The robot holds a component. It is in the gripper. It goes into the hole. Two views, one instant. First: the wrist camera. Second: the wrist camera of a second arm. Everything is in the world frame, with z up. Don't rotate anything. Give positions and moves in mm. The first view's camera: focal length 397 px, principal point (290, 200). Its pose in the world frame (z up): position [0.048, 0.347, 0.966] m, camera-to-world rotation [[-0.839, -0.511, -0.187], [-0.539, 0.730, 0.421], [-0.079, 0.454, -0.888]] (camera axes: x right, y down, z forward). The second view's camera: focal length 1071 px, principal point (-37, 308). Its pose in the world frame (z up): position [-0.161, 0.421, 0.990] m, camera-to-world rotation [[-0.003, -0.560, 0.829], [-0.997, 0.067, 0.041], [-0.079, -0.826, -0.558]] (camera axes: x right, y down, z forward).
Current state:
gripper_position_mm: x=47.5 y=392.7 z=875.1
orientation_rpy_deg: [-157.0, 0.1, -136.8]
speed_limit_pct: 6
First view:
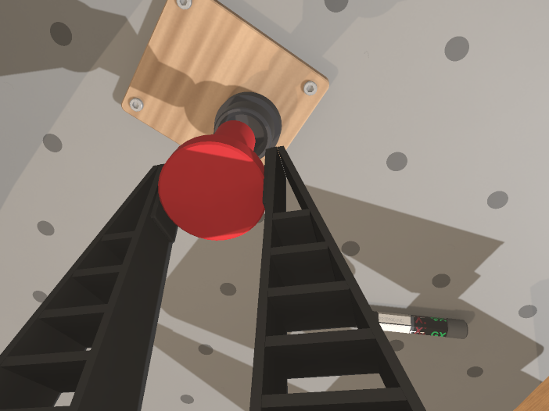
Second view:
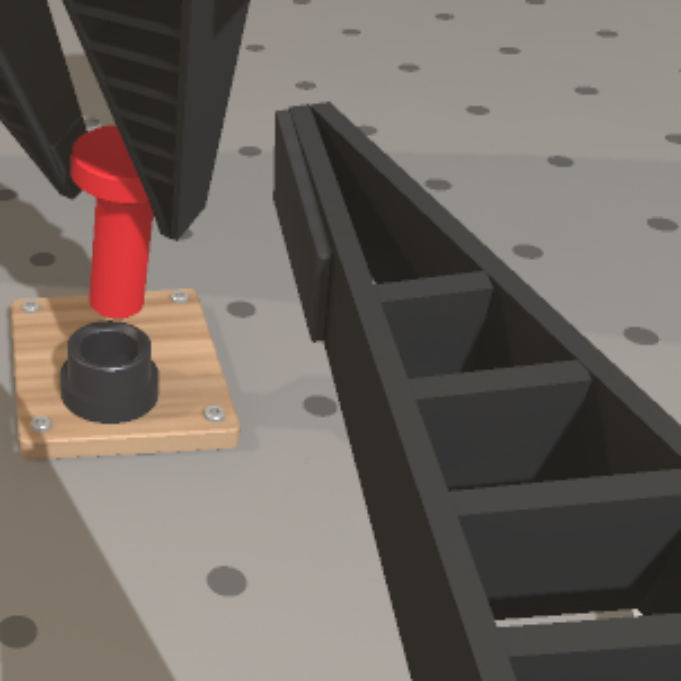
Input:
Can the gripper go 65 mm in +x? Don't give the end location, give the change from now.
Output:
x=65.0 y=0.0 z=0.0
